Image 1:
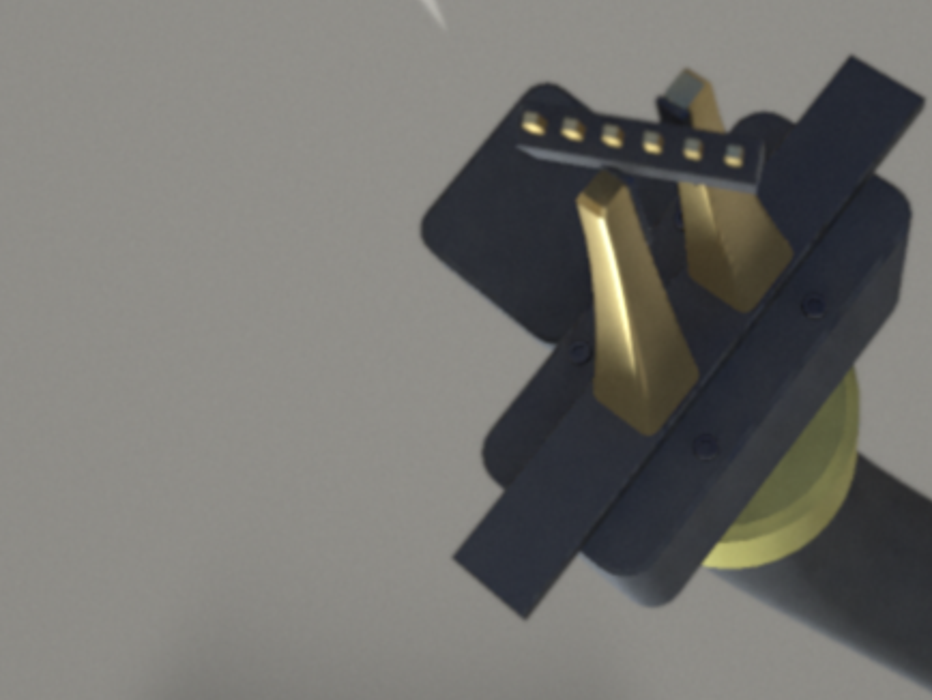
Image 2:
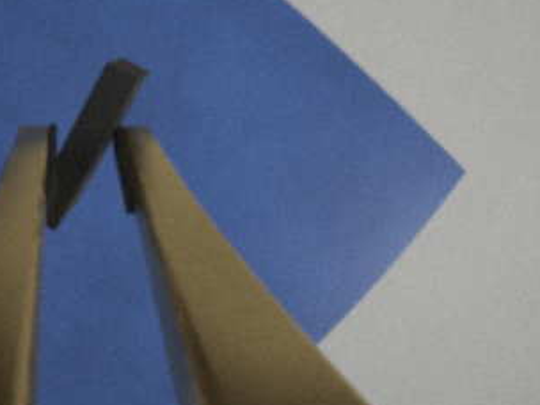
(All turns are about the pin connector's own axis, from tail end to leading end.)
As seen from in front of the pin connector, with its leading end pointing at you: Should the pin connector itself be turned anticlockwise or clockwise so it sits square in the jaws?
Clockwise
